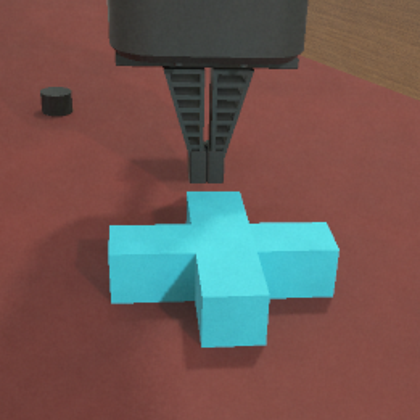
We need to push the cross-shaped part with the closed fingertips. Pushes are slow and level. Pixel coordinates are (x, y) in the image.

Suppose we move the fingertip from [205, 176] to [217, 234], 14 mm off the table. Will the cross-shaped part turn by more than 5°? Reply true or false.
false
